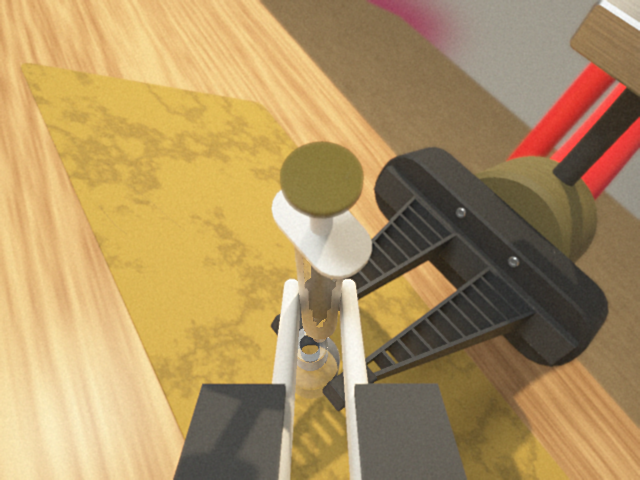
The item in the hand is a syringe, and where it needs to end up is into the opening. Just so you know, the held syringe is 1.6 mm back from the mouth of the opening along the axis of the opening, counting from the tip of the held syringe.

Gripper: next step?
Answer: Move the syringe 2.9 mm left and 2.2 mm down in the image. Then guide it straight in.
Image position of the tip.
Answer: [319, 335]
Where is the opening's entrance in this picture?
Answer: [309, 344]
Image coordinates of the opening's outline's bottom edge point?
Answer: [309, 354]
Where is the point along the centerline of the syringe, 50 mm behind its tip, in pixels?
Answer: [320, 277]
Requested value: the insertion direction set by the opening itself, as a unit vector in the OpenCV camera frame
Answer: [0.00, 0.43, 0.90]
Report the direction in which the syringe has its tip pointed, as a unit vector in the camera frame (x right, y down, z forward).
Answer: [0.00, 0.42, 0.91]
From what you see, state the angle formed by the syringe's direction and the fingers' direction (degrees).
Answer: 51 degrees
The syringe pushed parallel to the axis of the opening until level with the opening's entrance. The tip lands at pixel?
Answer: [319, 336]
